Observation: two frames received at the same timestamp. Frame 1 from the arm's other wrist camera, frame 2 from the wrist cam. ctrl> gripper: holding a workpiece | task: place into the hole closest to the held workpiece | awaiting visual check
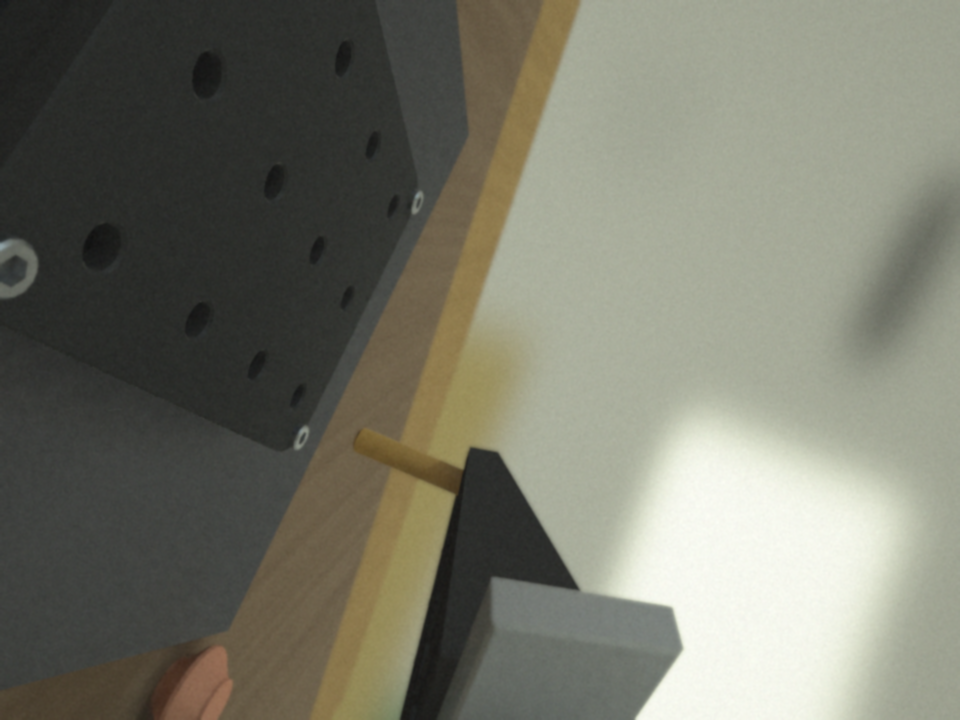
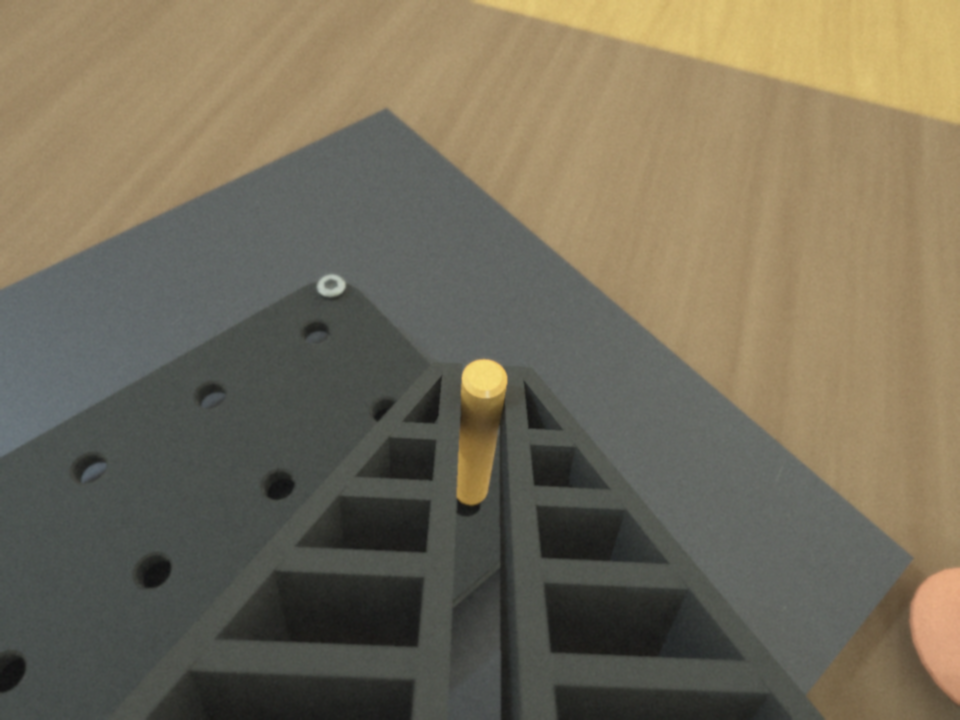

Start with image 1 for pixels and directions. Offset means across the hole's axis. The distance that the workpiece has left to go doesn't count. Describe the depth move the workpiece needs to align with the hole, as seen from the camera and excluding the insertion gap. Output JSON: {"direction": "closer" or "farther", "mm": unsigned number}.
{"direction": "farther", "mm": 3.7}
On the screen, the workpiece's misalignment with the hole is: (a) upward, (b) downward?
(b) downward
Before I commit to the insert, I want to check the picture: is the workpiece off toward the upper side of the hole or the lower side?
It's off toward the lower side in the picture.
